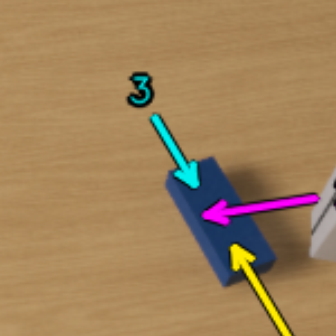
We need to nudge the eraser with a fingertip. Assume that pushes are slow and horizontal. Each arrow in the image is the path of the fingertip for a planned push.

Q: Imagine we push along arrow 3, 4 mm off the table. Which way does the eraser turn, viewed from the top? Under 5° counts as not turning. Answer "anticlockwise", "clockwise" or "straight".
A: straight
